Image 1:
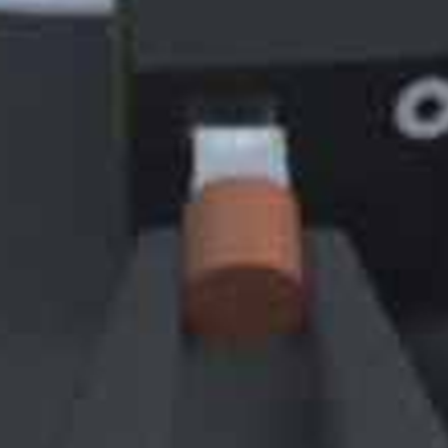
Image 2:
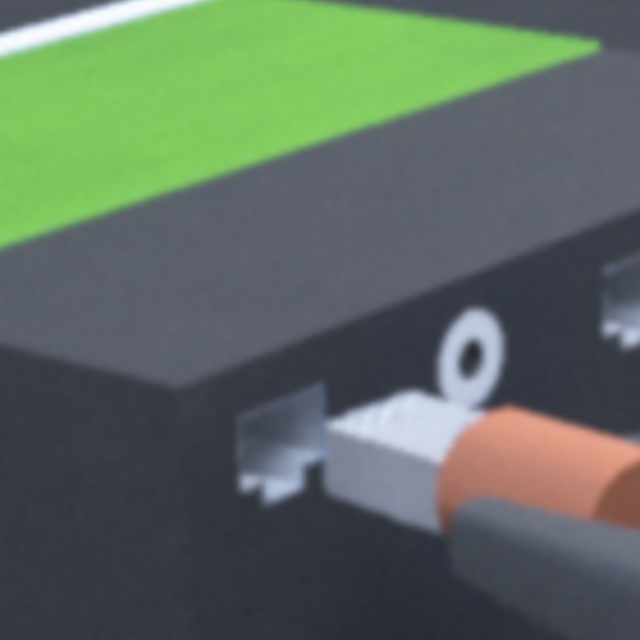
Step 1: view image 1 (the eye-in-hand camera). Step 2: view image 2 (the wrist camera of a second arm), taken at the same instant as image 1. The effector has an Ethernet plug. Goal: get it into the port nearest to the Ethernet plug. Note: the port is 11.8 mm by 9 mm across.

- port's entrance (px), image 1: (231, 119)
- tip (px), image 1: (238, 148)
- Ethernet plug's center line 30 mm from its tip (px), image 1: (243, 287)
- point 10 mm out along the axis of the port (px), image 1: (239, 157)
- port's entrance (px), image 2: (282, 438)
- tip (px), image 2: (367, 441)
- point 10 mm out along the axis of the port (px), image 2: (362, 458)
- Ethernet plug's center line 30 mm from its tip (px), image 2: (611, 517)
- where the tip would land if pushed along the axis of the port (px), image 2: (279, 419)
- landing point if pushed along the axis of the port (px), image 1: (229, 108)
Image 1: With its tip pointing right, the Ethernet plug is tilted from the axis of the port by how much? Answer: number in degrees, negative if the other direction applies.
+6
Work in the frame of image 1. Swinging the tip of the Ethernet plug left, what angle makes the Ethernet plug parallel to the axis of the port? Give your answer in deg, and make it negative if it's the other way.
+6
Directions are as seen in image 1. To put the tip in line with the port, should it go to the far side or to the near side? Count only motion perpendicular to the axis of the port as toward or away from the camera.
far side
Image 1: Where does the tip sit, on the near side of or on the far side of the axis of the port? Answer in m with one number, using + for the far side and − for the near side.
-0.0020
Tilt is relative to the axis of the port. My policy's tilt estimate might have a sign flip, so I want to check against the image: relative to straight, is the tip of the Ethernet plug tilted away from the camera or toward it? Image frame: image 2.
The tip is tilted away from the camera.
